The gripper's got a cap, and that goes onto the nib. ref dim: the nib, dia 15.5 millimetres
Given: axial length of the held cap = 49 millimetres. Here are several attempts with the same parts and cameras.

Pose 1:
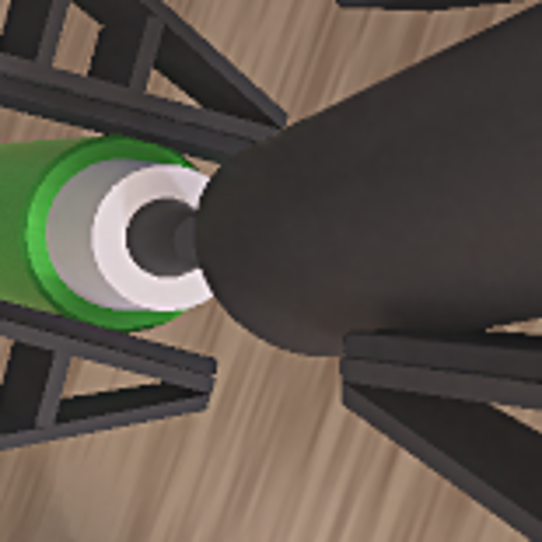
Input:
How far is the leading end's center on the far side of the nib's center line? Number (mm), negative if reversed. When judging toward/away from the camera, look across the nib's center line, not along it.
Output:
2
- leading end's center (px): (307, 245)
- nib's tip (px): (199, 240)

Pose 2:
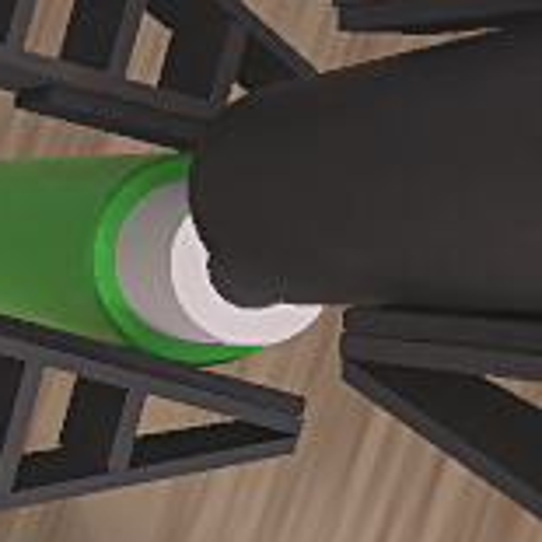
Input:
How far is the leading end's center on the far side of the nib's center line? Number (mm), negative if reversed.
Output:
0
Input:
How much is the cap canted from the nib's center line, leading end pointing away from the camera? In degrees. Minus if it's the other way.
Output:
-2
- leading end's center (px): (298, 193)
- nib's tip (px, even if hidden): (293, 270)
